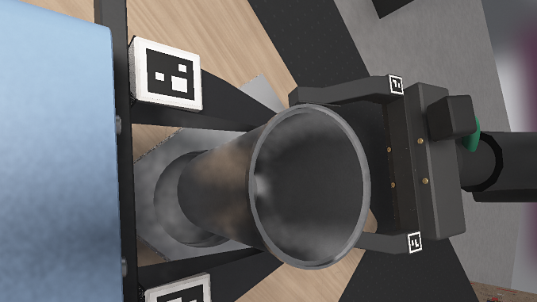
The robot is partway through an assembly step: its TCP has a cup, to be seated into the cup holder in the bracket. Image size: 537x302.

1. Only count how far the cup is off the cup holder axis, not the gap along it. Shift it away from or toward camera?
Toward
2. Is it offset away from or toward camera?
Away
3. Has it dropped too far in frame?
No
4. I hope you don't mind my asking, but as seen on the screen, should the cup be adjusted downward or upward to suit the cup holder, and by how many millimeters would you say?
Downward, 4 mm
